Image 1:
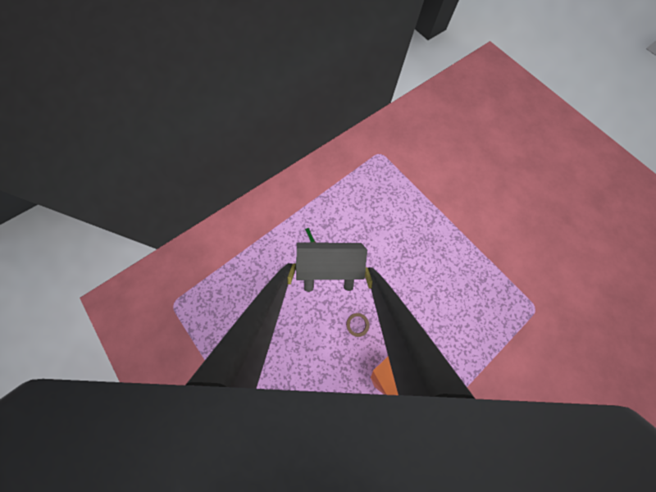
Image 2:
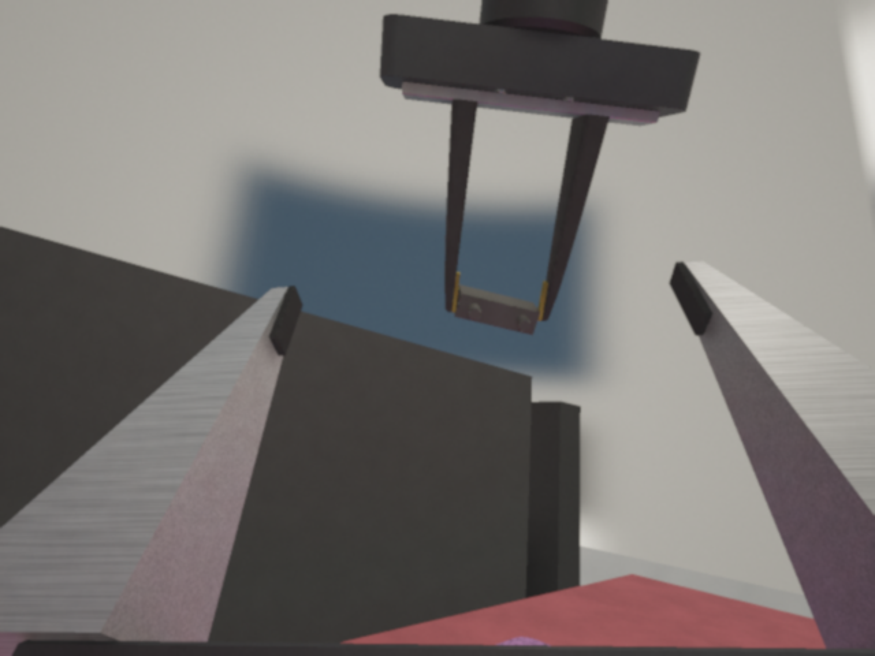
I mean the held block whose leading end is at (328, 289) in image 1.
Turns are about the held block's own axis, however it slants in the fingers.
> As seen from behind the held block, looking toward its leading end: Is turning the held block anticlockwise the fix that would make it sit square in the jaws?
no

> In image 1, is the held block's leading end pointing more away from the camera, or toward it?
away
